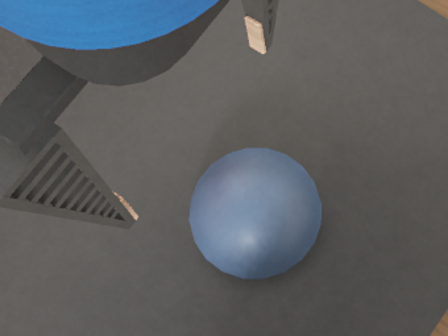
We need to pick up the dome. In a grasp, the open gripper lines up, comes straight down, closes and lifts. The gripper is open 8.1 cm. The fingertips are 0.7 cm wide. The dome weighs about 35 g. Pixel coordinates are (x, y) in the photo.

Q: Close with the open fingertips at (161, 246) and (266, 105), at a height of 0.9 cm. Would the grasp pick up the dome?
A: No.
